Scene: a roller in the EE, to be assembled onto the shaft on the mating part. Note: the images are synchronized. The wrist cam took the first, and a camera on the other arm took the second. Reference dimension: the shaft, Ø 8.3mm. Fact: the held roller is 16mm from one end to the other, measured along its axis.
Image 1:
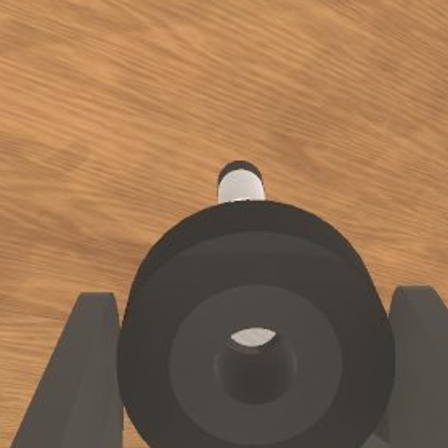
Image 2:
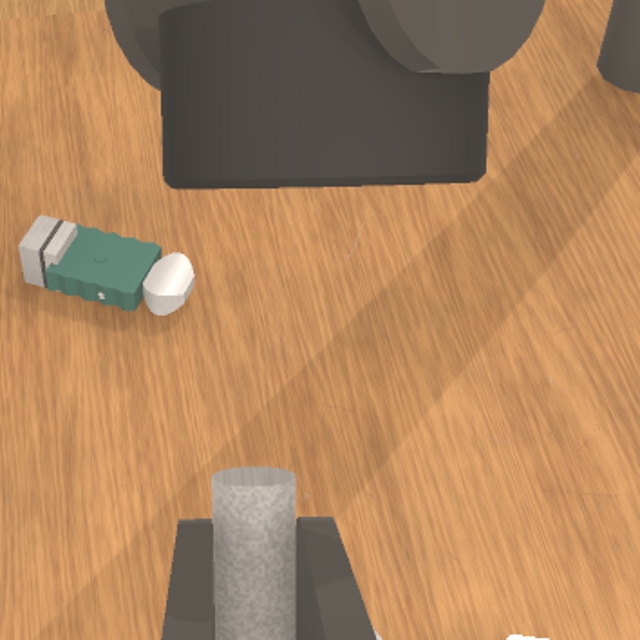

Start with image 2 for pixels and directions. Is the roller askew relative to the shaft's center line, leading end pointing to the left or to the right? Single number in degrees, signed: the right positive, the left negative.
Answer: 0
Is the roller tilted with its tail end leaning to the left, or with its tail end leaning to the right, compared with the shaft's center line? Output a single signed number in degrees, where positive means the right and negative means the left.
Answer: 0
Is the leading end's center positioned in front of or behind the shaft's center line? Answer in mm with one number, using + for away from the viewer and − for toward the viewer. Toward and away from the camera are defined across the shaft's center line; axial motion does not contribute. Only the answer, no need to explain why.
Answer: 7.2
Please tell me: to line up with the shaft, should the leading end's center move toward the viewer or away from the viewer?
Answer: toward
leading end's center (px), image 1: (251, 319)
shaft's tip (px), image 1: (252, 320)
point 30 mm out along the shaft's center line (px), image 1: (259, 400)
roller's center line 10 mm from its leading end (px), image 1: (254, 348)
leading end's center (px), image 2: (322, 185)
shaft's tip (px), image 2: (253, 476)
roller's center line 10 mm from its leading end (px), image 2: (323, 77)
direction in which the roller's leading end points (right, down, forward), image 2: [0.02, 0.96, 0.27]
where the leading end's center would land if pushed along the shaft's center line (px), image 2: (321, 459)
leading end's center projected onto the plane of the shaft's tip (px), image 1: (246, 257)
